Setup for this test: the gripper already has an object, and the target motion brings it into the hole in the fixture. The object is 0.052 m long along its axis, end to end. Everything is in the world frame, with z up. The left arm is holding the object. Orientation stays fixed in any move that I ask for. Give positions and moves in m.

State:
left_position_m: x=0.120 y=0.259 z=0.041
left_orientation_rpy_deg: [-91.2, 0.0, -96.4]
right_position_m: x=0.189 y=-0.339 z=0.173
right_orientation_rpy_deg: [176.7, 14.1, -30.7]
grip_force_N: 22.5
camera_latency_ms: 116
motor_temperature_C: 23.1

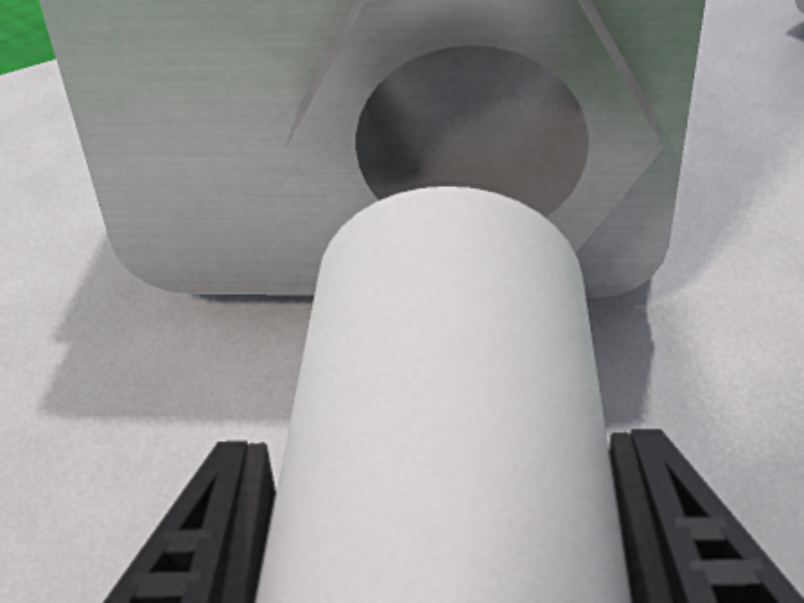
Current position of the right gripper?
x=0.189 y=-0.339 z=0.173
